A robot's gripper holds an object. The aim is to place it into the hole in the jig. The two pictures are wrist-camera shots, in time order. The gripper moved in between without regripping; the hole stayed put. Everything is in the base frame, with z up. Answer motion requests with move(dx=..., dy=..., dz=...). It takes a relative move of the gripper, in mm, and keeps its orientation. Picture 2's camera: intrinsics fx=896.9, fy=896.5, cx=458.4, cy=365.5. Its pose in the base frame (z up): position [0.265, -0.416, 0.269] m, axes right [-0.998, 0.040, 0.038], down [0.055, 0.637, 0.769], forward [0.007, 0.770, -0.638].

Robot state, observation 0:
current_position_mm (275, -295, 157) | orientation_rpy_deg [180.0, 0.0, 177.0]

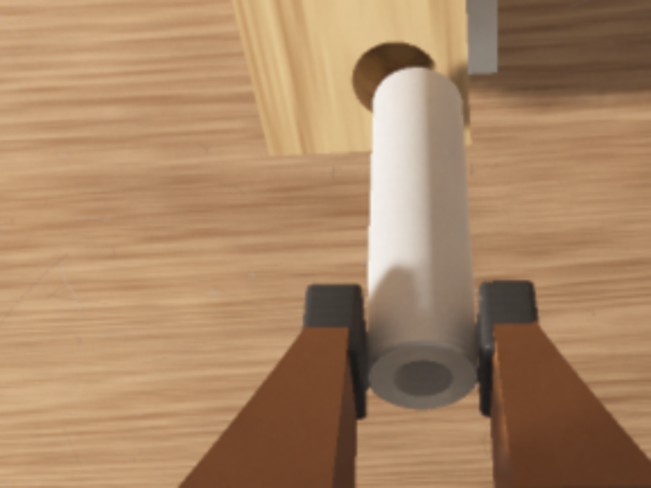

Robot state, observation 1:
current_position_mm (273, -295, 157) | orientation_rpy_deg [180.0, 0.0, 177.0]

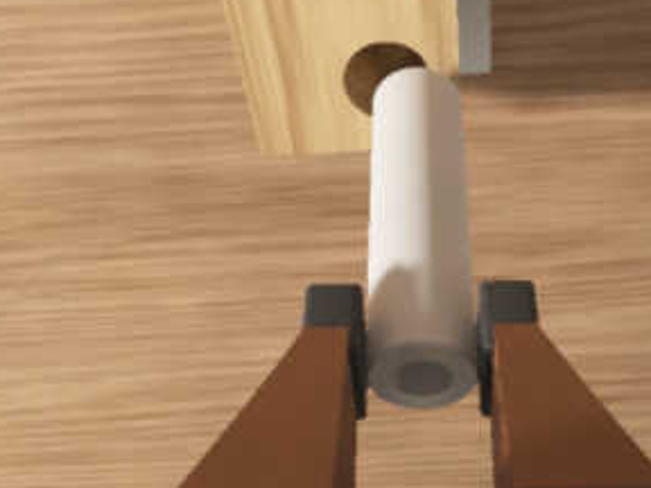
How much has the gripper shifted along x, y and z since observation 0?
(-2, 0, 0)
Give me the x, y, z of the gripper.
(273, -295, 157)
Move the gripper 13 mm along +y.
move(dx=0, dy=13, dz=0)
